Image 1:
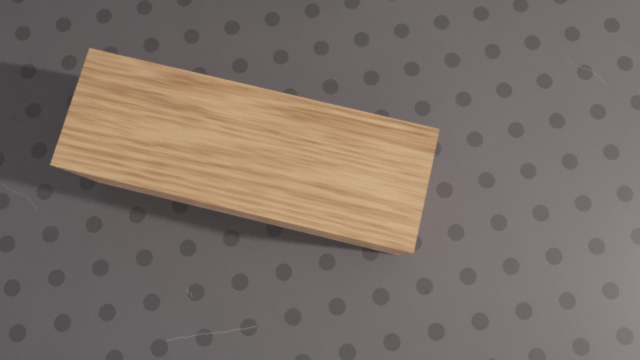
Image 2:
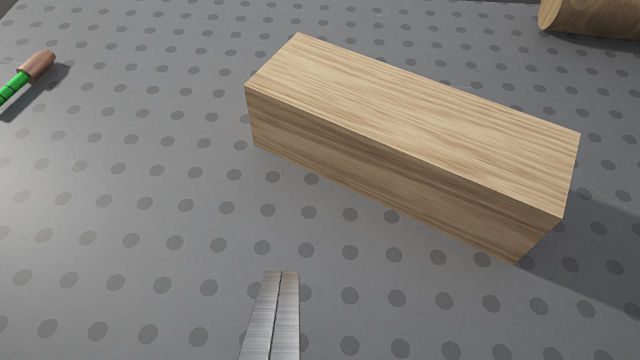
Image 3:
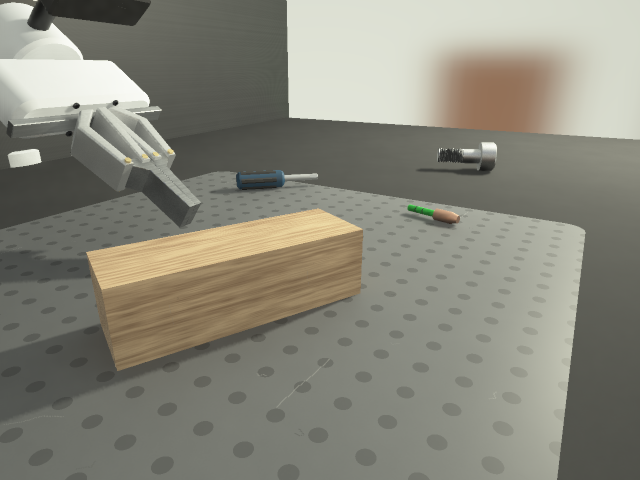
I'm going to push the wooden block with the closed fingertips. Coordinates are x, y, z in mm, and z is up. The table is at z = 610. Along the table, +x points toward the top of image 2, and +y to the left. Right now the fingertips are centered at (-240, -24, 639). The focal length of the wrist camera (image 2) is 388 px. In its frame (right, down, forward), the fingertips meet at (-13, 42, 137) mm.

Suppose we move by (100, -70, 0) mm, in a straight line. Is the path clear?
No.

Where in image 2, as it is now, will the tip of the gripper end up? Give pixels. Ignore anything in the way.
(430, 104)

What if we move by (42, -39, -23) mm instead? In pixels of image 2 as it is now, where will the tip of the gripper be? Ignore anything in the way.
(372, 226)

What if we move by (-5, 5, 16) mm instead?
(261, 297)

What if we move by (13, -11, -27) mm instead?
(313, 290)
